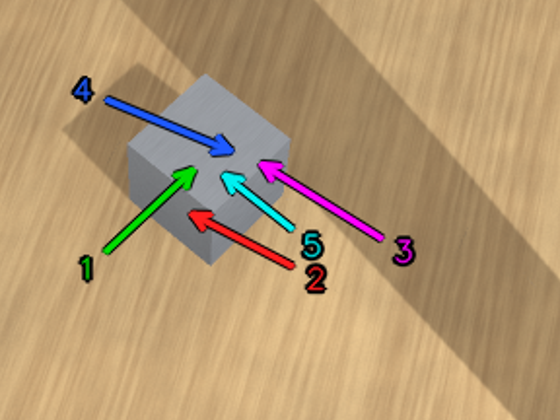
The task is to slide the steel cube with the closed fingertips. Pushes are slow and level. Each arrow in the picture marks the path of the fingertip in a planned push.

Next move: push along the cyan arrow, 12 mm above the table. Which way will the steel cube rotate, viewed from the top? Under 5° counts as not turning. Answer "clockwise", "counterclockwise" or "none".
counterclockwise
